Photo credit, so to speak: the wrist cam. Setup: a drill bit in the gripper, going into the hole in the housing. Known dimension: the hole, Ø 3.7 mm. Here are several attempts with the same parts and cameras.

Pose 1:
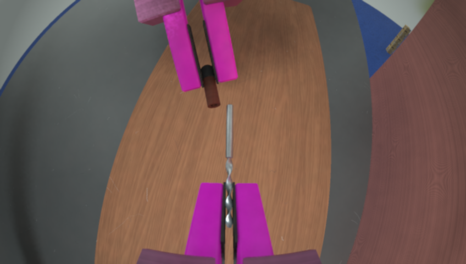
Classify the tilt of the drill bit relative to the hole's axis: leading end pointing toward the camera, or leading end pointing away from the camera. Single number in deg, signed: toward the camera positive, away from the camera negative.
-3.6
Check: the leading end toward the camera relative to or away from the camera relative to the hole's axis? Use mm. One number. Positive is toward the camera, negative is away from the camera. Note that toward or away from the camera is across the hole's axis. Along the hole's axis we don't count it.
1.3
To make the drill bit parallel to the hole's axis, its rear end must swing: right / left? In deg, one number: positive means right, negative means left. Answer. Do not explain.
13.0
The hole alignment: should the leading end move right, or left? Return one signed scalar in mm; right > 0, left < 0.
-7.9
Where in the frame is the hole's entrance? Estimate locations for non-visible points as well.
[214, 105]
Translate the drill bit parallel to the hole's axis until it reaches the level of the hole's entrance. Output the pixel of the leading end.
[229, 101]
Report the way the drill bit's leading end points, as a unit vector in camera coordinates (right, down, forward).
[0.00, -0.95, 0.30]

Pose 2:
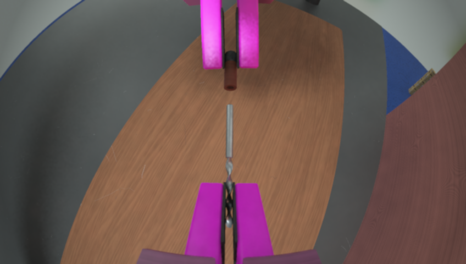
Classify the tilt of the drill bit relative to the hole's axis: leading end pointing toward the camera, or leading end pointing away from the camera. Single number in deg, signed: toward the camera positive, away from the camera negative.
0.0
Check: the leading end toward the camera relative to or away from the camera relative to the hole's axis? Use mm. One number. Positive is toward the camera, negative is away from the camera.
0.0
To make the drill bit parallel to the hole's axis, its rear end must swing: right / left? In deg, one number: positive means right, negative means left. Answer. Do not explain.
0.0
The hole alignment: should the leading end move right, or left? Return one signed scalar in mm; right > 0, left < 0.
0.0
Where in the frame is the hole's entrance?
[230, 87]
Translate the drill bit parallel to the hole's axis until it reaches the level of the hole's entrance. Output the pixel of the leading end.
[230, 87]
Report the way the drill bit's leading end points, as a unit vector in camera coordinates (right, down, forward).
[0.00, -0.95, 0.30]

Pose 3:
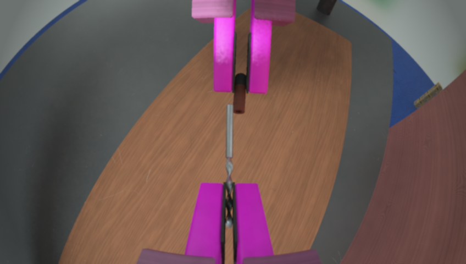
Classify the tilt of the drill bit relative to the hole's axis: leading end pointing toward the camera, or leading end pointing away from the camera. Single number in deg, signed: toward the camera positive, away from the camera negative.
0.0
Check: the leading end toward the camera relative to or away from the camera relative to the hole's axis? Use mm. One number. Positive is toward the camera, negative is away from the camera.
8.7
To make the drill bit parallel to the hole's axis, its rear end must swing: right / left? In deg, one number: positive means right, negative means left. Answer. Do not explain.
-4.0
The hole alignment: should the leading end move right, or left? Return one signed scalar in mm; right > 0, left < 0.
4.8
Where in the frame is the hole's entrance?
[238, 111]
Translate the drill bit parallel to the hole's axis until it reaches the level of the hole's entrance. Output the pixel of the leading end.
[230, 104]
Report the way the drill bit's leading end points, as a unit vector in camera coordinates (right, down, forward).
[0.00, -0.95, 0.30]

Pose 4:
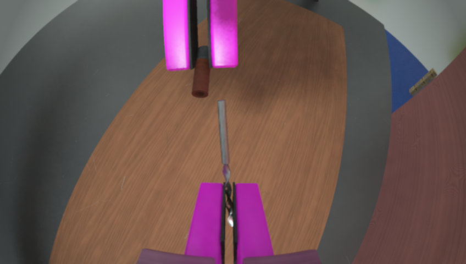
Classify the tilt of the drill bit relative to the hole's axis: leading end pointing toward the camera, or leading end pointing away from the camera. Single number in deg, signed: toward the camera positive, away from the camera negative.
22.7
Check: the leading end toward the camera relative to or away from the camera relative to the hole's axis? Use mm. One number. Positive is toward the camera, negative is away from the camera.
-0.8
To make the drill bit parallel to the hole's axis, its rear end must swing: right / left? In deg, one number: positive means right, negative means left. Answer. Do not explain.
-7.1
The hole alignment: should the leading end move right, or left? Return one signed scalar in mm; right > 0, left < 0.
-8.8
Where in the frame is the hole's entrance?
[199, 94]
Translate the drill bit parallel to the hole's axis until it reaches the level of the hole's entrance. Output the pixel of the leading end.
[221, 96]
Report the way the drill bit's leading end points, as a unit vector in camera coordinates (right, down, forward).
[-0.06, -0.99, -0.10]

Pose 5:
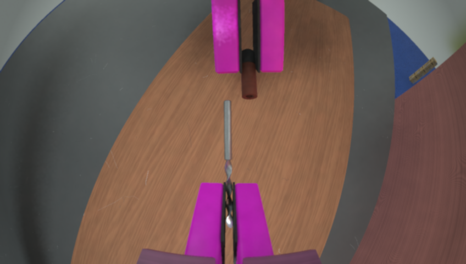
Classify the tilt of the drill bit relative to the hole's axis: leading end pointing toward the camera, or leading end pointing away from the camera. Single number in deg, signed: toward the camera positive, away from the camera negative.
7.0
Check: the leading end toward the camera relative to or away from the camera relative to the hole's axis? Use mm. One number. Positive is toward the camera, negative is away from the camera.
-3.6
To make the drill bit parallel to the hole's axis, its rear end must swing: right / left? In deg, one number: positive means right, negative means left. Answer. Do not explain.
0.3
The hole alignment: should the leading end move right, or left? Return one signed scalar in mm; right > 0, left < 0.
9.8
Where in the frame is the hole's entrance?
[249, 96]
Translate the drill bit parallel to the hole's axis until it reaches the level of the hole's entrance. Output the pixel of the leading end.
[227, 100]
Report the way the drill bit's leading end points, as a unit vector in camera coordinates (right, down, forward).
[-0.01, -1.00, 0.10]

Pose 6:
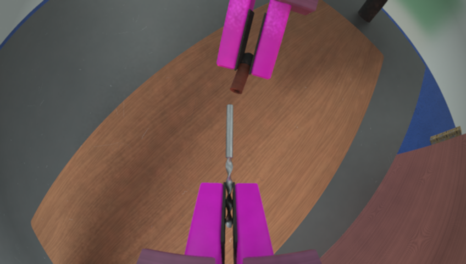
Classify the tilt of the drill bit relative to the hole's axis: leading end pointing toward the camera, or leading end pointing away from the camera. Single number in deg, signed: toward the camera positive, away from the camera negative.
-9.7
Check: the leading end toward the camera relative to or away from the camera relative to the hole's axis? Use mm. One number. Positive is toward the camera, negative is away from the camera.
2.1
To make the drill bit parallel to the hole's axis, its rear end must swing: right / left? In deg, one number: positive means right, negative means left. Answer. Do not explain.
-18.0
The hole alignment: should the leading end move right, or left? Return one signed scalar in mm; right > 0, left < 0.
0.3
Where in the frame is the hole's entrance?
[235, 91]
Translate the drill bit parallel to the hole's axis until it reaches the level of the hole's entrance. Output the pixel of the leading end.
[235, 89]
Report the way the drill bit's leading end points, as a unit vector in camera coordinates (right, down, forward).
[0.00, -0.95, 0.30]

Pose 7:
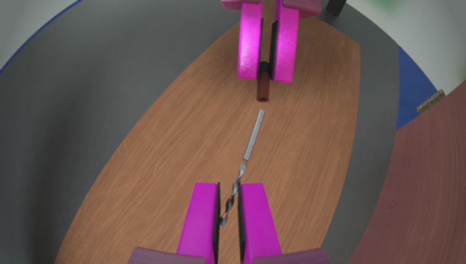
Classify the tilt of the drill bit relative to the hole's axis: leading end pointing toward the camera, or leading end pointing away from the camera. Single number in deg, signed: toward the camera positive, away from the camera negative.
-2.2
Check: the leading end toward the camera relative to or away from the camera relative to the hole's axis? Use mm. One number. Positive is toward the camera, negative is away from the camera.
1.8
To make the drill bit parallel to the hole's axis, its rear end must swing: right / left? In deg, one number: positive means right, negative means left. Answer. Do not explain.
13.6
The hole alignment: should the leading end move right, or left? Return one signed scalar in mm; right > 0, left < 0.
-0.2
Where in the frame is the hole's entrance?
[262, 99]
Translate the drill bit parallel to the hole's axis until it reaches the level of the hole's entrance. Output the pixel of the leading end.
[263, 98]
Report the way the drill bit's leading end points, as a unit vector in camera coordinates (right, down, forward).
[0.34, -0.89, 0.30]

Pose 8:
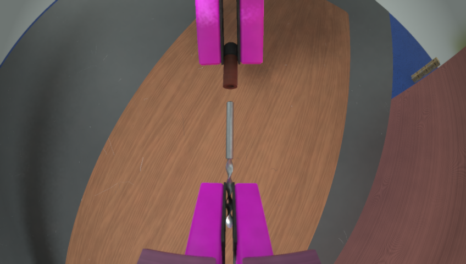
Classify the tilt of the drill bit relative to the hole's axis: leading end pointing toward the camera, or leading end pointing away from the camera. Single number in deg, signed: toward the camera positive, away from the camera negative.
0.0
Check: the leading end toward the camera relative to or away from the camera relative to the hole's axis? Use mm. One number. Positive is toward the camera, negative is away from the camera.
-3.1
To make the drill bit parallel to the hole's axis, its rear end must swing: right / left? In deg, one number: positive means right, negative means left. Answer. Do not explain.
0.0
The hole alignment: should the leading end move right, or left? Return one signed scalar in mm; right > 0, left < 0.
-0.1
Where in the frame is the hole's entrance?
[230, 86]
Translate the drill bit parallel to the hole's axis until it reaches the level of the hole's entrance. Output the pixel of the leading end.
[230, 89]
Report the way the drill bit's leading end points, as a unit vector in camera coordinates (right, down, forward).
[0.01, -0.98, 0.18]
